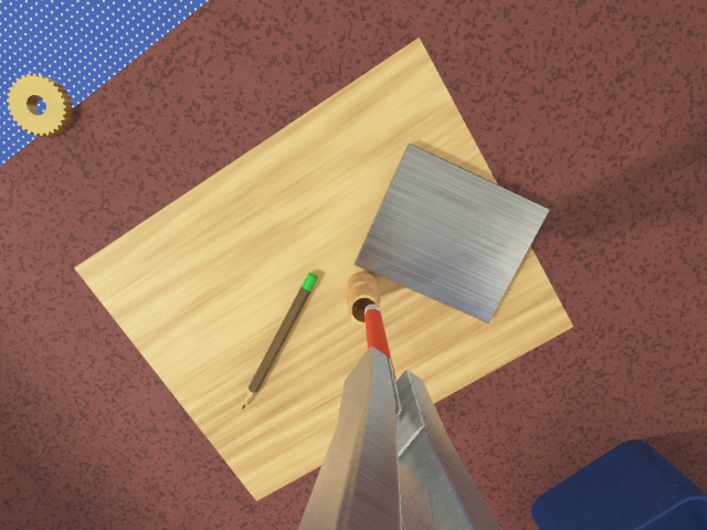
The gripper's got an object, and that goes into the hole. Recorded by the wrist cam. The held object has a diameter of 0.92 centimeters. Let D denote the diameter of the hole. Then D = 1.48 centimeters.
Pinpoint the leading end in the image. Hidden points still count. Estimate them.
(372, 311)
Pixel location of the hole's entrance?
(364, 310)
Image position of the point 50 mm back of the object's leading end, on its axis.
(377, 346)
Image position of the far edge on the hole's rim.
(365, 322)
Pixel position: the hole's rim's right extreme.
(377, 308)
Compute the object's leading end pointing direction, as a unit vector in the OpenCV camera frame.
[0.00, -0.19, 0.98]
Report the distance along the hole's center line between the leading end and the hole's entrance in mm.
1.8 mm
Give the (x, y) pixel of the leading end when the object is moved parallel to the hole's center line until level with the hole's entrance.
(372, 310)
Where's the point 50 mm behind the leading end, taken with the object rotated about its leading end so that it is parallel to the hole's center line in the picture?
(377, 346)
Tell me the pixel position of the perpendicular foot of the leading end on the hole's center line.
(364, 311)
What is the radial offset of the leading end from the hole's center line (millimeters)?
4.5 mm
